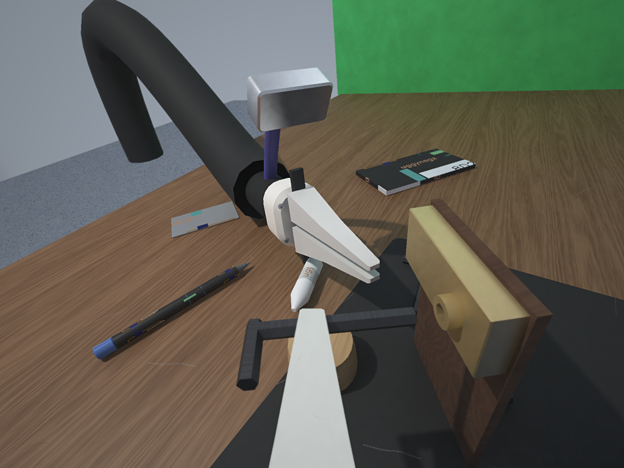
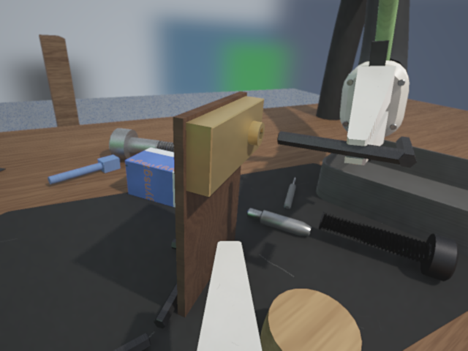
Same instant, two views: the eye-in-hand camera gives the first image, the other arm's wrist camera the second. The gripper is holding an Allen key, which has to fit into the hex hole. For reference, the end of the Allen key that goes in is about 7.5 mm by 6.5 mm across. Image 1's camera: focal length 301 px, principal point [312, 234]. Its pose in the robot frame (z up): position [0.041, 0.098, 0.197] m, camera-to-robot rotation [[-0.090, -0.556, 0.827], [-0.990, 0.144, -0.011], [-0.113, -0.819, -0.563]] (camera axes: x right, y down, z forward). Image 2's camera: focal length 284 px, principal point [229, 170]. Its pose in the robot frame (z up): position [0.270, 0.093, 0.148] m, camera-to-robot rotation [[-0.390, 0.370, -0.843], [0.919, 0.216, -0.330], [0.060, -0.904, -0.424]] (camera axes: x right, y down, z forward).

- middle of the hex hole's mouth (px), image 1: [440, 312]
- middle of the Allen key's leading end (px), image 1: [414, 316]
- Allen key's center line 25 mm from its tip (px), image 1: [351, 322]
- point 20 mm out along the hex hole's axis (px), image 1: [390, 320]
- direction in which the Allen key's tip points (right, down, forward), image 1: [1.00, -0.10, 0.00]
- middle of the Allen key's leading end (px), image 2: [278, 137]
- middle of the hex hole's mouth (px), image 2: [261, 134]
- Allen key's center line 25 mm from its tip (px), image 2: [324, 144]
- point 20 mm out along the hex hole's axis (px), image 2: [295, 140]
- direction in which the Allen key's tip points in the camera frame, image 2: [-0.91, -0.20, 0.37]
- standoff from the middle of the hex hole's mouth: 0.0104 m
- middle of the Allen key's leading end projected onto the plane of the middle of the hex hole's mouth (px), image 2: [261, 134]
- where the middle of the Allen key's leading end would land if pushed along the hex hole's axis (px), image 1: [440, 312]
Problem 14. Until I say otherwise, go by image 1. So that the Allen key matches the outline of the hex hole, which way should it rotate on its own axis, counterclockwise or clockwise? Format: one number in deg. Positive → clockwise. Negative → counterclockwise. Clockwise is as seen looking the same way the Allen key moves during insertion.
3
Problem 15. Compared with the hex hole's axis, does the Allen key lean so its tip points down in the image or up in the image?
down
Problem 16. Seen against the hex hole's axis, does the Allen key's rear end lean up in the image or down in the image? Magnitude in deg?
3 deg up
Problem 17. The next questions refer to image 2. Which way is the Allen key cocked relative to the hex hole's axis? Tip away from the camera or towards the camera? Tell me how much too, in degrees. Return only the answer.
2 deg away
